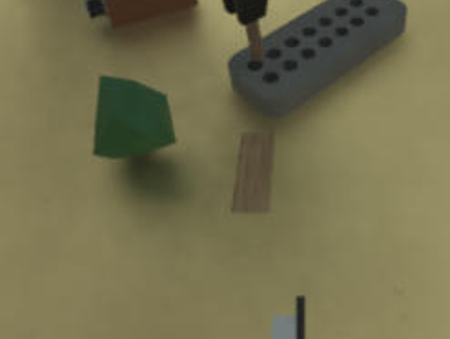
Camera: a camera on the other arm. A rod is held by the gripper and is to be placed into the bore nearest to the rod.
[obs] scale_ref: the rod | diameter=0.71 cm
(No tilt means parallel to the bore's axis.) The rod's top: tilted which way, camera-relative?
Away from the camera.

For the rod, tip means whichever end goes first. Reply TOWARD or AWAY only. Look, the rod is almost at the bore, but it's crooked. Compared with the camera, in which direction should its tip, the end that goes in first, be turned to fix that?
AWAY

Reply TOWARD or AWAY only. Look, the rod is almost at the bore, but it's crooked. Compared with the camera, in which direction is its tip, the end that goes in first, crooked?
TOWARD

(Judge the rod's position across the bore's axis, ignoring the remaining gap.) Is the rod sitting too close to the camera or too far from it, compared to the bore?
Too far

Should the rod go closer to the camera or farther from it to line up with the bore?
Closer

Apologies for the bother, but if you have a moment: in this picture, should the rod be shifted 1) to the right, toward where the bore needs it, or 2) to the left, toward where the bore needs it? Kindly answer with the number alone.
2

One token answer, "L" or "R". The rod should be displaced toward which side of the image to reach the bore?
L
